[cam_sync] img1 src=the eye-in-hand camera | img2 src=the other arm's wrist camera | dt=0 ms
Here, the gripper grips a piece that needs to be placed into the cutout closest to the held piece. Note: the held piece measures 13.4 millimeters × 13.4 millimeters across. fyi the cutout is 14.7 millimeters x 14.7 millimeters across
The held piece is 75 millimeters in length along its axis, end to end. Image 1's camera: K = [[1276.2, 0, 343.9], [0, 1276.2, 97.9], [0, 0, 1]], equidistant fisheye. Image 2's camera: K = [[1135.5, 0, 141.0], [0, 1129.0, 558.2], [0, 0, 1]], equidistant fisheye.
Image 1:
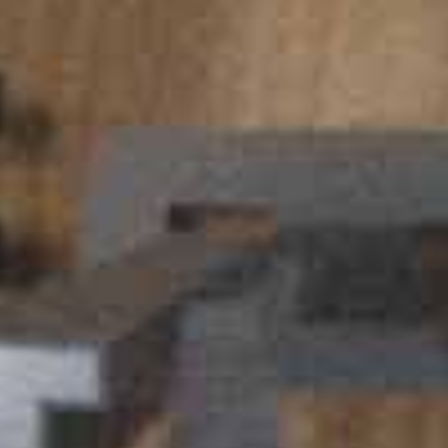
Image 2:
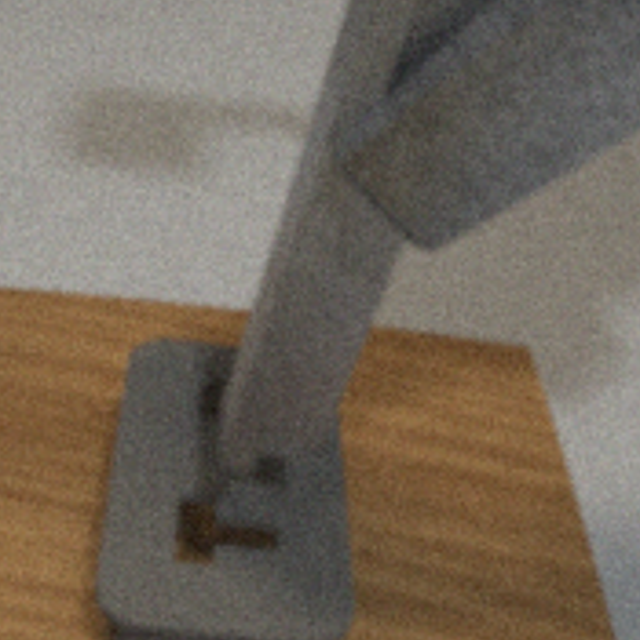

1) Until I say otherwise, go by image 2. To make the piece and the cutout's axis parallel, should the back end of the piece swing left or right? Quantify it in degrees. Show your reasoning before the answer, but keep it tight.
Tip at [267, 445]
50 mm back along its center line: [380, 129]
If it were straight, that would be at [325, 112]
The difference has a component of 56.1 px right
At about 8.88 px/mm, that's 56.1 / 8.88 = 6.3 mm
Its back end leans asin(6.3 / 50) = 7° that way, so its tip points left
=> 7 deg left
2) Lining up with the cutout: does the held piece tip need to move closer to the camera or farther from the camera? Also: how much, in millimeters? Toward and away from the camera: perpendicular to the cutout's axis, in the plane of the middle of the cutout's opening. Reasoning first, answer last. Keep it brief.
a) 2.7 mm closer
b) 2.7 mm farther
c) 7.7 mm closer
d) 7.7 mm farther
Tip at [267, 445], cutout at [227, 531]
Gap along the axis ≈ 14.9 mm
Pushed straight in, it lands at [252, 523]
Its miss has a component of 12.7 px farther from the camera
Scale that way ≈ 4.66 px/mm
Offset = 12.7 / 4.66 = 2.7 mm
=> a
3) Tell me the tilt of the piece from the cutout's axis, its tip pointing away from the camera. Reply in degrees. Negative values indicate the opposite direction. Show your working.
If it were straight, the piece would be seen about 51° from end-on
It's seen about 50° from end-on
Its back end leans 51 - 50 = 1° closer to the camera, so its tip points farther from the camera
=> 1
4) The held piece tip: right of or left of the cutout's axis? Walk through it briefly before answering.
Tip at [267, 445], cutout at [227, 531]
Gap along the axis ≈ 14.9 mm
Pushed straight in, it lands at [252, 523]
Its miss has a component of 23.6 px right
Scale that way ≈ 6.83 px/mm
Offset = 23.6 / 6.83 = 3.5 mm
=> Right
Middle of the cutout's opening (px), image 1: [218, 258]
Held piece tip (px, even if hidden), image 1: [218, 287]
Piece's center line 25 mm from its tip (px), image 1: [174, 319]
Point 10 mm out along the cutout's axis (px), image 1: [206, 257]
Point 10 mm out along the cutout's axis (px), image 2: [235, 480]
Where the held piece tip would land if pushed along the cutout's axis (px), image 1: [235, 285]
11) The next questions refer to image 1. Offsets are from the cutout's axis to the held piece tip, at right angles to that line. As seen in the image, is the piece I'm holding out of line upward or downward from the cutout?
downward
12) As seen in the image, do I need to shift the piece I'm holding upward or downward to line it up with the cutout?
upward
